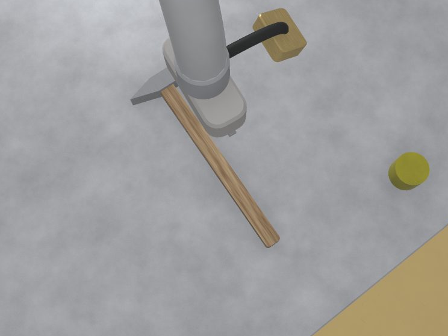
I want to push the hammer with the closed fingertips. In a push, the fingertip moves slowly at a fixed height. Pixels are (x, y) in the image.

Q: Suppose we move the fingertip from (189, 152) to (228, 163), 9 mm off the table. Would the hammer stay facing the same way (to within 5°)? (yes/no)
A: no
